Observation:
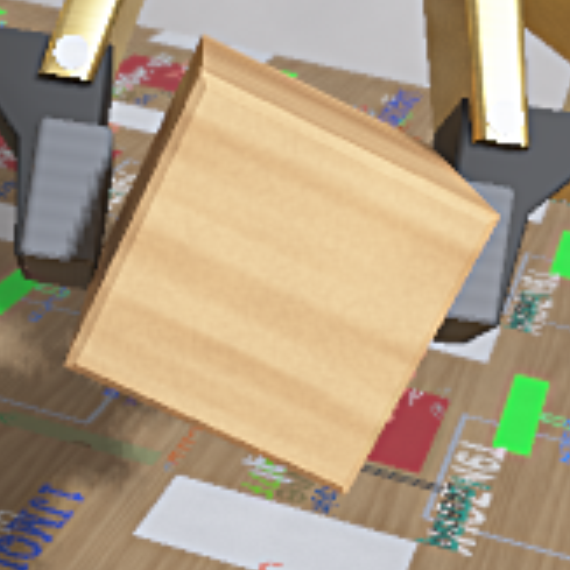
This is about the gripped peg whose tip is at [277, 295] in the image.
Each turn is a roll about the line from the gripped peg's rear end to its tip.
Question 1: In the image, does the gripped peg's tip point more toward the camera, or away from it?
Toward
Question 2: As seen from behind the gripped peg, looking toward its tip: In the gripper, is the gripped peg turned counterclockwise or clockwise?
Counterclockwise
